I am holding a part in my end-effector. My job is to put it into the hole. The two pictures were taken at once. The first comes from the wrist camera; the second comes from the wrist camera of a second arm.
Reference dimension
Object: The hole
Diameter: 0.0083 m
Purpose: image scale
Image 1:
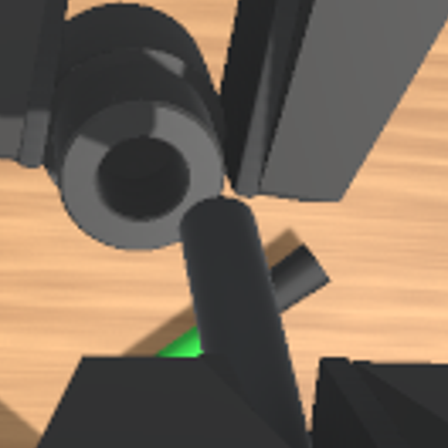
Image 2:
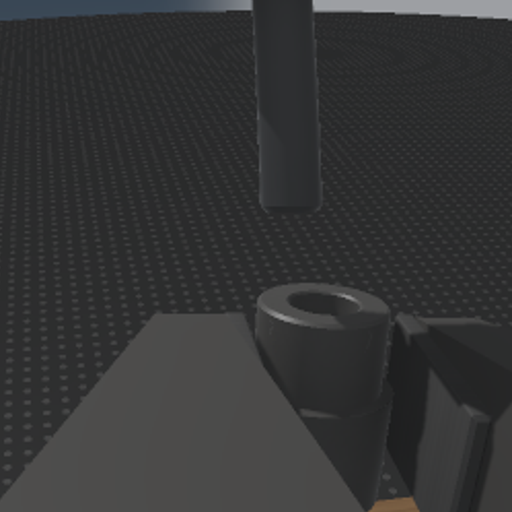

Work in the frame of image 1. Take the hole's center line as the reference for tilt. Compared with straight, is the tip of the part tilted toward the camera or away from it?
The tip is tilted 11.4° toward the camera.

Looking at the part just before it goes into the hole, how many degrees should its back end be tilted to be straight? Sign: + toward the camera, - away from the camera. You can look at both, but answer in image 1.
+11.4°

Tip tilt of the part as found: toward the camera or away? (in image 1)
As found, the tip is tilted 11.4° toward the camera.

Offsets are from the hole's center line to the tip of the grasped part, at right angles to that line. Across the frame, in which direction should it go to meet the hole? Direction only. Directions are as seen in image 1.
left

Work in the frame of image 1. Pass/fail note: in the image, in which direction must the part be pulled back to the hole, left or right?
Left

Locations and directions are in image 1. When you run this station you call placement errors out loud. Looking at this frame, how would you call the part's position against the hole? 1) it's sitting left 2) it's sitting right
2
